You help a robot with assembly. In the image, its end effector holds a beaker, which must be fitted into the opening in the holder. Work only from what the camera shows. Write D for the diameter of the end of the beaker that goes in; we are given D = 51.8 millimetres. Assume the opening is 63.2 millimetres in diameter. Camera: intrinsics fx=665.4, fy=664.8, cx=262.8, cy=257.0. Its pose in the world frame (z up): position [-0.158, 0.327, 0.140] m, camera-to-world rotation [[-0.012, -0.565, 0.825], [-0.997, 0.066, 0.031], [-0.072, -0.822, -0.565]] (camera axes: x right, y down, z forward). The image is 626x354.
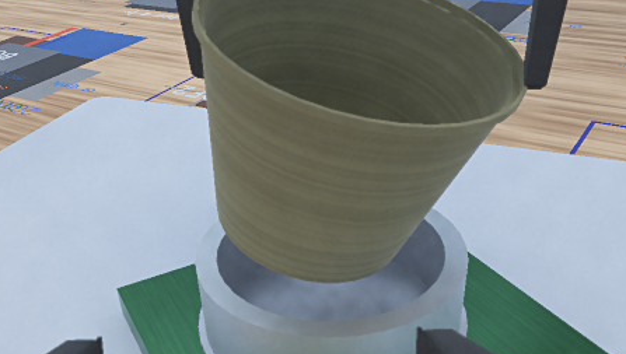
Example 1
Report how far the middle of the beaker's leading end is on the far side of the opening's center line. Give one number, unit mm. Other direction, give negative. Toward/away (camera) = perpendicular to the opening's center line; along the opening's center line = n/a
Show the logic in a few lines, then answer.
Leading end at (309, 215), opening at (328, 248)
Gap along the axis ≈ 8.4 mm
Pushed straight in, it lands at (310, 240)
Its miss has a component of 8.1 px to the far side
Scale that way ≈ 1.96 px/mm
Offset = 8.1 / 1.96 = 4.1 mm
Final answer: +4.1

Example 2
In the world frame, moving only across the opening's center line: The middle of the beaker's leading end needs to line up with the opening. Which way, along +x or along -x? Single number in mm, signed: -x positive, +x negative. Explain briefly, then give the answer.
Move right ≈ 5.1 mm, along [-0.07, -1.00, 0.00]
Move to the far side ≈ -4.2 mm, along [1.00, -0.07, 0.00]
x: 5.1 × -0.07 + -4.2 × 1.0 = -4.6 mm
Final answer: +4.6

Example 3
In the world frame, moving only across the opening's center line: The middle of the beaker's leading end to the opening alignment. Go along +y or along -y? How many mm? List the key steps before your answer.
Move right ≈ 5.1 mm, along [-0.07, -1.00, 0.00]
Move to the far side ≈ -4.2 mm, along [1.00, -0.07, 0.00]
y: 5.1 × -1.0 + -4.2 × -0.07 = -4.8 mm
Final answer: -y, 4.8 mm

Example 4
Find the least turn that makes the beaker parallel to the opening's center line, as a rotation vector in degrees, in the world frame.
[-14, 9, 0]

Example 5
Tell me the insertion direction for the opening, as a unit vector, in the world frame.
[0.00, 0.00, -1.00]

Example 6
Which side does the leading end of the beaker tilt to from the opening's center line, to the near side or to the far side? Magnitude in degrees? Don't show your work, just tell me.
Far side, 9 deg

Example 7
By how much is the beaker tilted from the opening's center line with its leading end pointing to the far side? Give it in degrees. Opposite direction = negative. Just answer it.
+9

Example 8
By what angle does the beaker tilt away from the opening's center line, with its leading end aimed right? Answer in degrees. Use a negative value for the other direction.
-14

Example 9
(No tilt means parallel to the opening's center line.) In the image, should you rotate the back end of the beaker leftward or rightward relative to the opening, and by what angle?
Leftward, 14°

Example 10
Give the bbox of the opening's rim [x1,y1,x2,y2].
[216, 193, 445, 320]

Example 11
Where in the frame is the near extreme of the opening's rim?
(332, 321)

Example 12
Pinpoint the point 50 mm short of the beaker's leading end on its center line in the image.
(357, 49)

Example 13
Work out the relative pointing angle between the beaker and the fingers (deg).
17 deg

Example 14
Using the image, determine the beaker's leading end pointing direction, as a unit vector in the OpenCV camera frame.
[-0.17, 0.71, 0.68]

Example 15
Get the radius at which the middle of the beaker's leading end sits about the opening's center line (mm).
6.6 mm
